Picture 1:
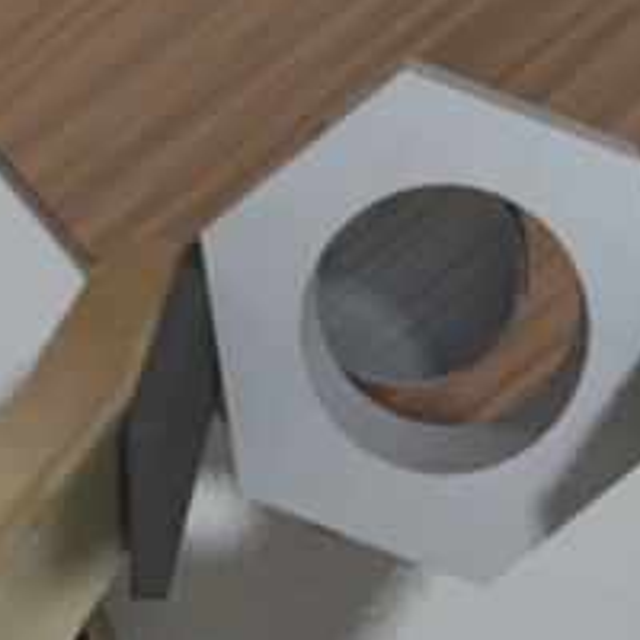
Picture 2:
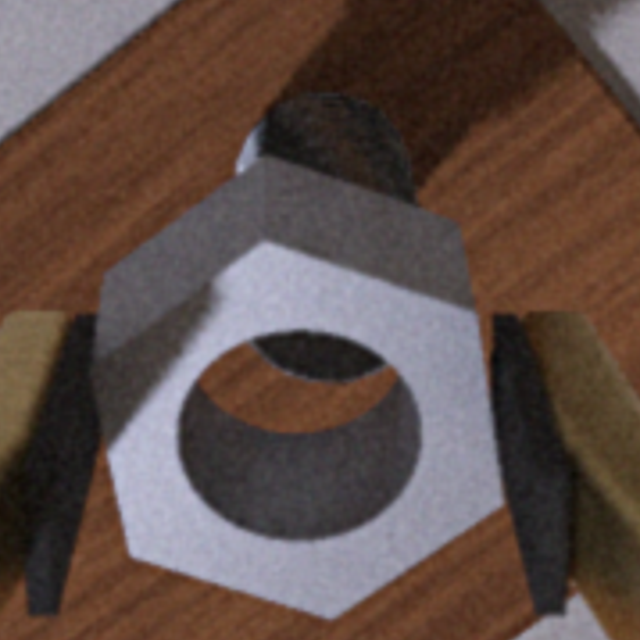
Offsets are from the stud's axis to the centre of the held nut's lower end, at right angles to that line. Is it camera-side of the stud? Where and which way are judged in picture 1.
Yes.
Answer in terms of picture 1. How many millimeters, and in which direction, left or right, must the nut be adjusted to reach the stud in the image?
3.2 mm, left
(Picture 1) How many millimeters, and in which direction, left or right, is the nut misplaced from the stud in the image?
3.2 mm, right
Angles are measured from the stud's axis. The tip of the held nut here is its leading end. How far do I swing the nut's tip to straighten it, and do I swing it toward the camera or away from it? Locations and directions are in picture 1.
8°, toward the camera
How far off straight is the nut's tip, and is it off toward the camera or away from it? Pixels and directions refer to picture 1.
8°, away from the camera
